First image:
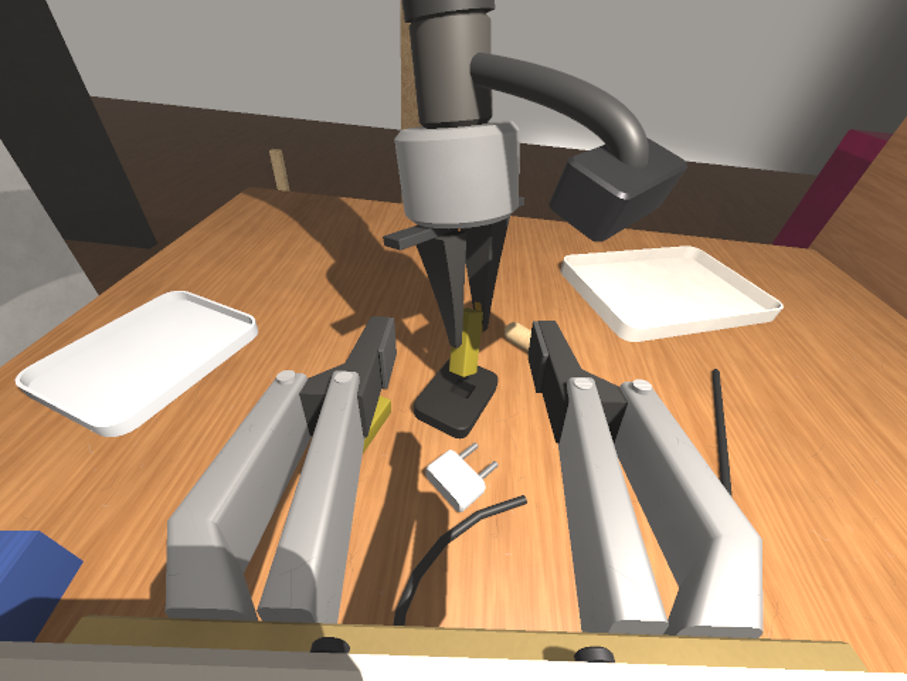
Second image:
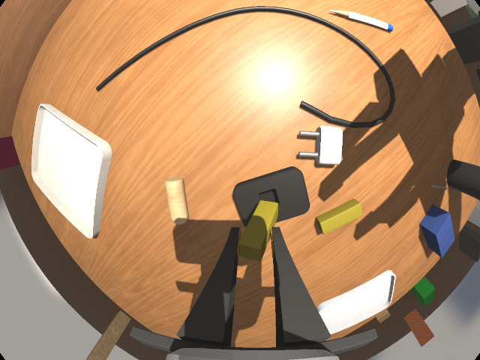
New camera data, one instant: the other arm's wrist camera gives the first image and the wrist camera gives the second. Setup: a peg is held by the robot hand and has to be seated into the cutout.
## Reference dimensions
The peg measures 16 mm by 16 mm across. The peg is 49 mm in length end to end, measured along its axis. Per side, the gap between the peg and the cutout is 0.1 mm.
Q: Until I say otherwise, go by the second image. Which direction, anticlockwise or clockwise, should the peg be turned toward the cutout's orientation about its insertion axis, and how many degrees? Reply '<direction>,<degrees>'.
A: anticlockwise,16.7

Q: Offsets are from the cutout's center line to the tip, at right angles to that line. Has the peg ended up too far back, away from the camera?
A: Yes

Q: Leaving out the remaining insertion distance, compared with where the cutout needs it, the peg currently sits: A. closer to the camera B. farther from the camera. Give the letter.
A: B

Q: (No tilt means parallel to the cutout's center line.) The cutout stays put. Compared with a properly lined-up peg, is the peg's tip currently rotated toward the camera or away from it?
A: The tip is rotated 14.0° toward the camera.

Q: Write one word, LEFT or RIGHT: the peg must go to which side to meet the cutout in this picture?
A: RIGHT

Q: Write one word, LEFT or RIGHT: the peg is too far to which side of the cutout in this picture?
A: LEFT

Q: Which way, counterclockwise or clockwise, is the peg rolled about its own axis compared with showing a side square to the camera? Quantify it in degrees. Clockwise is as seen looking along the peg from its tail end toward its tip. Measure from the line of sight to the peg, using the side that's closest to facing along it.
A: Counterclockwise, 18.0°
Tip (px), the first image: (462, 372)
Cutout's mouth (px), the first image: (462, 388)
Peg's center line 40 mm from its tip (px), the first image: (467, 321)
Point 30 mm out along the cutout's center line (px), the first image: (466, 361)
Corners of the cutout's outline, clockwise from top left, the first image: (458, 377), (476, 385), (467, 399), (448, 390)
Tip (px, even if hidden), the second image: (269, 208)
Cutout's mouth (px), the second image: (269, 199)
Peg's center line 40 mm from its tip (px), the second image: (253, 243)
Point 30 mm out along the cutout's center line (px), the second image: (272, 212)
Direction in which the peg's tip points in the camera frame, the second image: [0.38, -0.51, 0.77]
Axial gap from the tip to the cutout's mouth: 15 mm
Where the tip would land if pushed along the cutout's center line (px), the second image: (267, 202)
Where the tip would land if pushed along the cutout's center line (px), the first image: (460, 385)

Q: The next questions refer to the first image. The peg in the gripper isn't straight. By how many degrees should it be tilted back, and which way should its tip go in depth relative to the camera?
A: 26.4°, tip away from the camera

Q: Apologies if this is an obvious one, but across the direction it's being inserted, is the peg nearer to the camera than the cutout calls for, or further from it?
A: further

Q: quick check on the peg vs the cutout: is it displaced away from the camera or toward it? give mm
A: away from the camera, 3 mm
